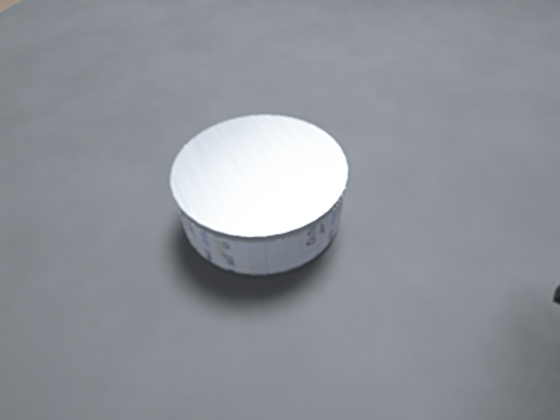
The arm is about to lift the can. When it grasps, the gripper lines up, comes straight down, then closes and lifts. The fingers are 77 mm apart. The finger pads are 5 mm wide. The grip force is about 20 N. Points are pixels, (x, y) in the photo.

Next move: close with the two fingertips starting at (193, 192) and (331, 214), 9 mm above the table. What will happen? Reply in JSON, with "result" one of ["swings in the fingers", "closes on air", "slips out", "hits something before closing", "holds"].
{"result": "hits something before closing"}
